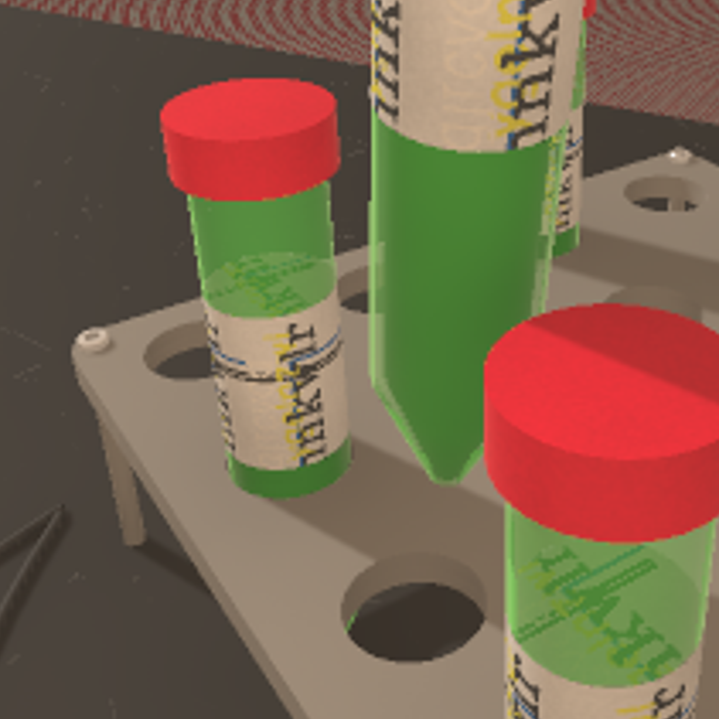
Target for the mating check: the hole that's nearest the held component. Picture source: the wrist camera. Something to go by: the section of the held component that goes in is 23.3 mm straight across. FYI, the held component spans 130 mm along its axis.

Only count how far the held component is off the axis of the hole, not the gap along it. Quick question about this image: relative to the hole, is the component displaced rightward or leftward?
It's displaced rightward.
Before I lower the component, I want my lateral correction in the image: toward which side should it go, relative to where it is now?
The left.
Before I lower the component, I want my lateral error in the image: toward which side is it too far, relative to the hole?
The right.
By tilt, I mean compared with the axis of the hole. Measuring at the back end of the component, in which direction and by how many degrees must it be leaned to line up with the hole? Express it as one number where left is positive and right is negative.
+4°
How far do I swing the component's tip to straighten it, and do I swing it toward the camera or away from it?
9°, toward the camera
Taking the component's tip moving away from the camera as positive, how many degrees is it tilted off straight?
9°
